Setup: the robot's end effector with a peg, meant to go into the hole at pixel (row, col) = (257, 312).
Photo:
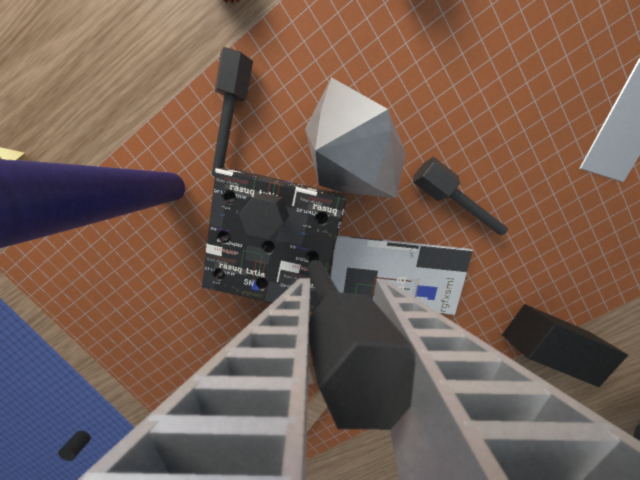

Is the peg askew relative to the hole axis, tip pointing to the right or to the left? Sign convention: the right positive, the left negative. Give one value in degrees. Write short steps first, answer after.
Tip at (315, 267)
50 mm back along its center line: (341, 320)
If it were straight, that would be at (311, 331)
The difference has a component of 28.9 px to the right
At about 3.65 px/mm, that's 28.9 / 3.65 = 7.9 mm
Its rear end leans asin(7.9 / 50) = 9° that way, so its tip points to the left
Final answer: -9
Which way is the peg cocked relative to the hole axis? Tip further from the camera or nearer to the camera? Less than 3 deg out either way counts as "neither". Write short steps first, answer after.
Tip at (315, 267)
50 mm back along its center line: (341, 320)
If it were straight, that would be at (311, 331)
The difference has a component of 12.2 px nearer to the camera
At about 3.21 px/mm, that's 12.2 / 3.21 = 3.8 mm
Its rear end leans asin(3.8 / 50) = 4° that way, so its tip points further from the camera
Final answer: further
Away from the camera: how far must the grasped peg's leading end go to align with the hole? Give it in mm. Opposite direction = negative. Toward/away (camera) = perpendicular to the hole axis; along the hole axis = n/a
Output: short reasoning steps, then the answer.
Tip at (315, 267), hole at (312, 257)
Gap along the axis ≈ 41.4 mm
Pushed straight in, it lands at (316, 243)
Its miss has a component of 14.3 px nearer to the camera
Scale that way ≈ 1.54 px/mm
Offset = 14.3 / 1.54 = 9.3 mm
Final answer: 9.3
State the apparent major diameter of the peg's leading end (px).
12
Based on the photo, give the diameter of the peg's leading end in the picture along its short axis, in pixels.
11
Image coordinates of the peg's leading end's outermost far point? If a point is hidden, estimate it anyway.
(314, 272)
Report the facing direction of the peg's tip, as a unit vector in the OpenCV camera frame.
[-0.13, -0.20, 0.97]
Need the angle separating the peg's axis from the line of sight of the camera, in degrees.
19
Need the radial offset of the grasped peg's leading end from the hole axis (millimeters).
9.5
